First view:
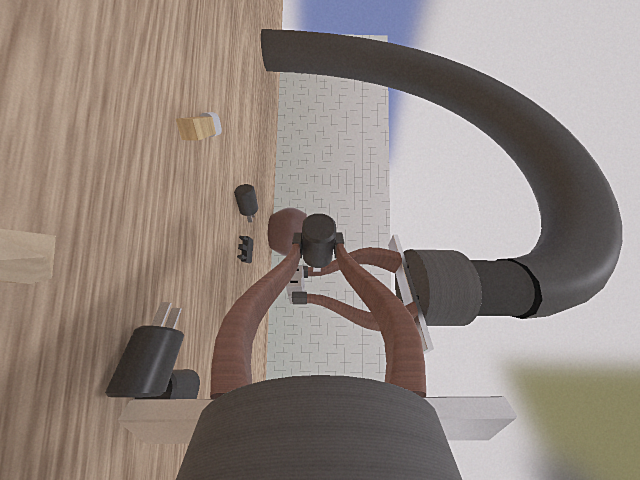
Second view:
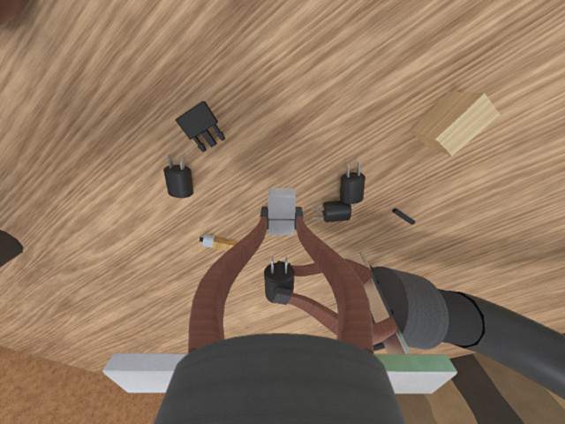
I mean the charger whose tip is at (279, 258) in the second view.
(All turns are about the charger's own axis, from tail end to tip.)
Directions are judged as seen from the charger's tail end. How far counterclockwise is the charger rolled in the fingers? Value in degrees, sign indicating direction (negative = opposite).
0
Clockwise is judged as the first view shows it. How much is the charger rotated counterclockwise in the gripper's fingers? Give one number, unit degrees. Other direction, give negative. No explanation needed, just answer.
0
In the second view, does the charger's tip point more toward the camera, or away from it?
toward
